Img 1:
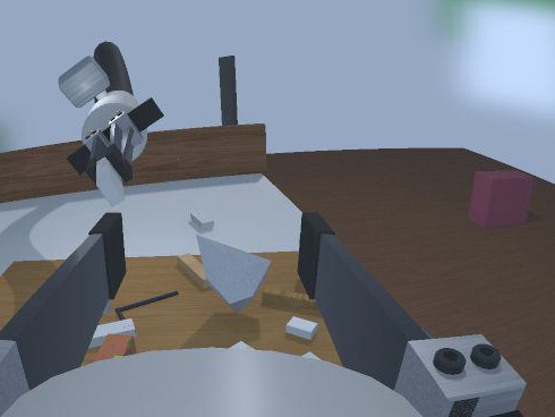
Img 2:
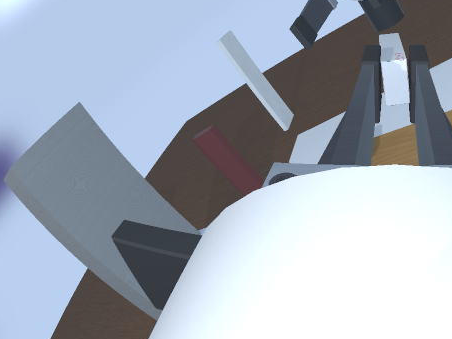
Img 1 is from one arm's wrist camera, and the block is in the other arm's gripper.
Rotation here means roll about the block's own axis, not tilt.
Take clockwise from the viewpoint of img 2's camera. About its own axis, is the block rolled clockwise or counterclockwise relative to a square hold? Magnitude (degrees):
Counterclockwise, 5 degrees

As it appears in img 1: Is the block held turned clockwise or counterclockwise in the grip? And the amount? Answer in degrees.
Clockwise, 5 degrees

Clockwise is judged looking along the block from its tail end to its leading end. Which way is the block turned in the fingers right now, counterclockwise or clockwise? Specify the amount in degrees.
Counterclockwise, 5 degrees

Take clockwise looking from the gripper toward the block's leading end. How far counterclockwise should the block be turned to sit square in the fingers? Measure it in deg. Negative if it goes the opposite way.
-5

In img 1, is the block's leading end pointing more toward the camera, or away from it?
Toward
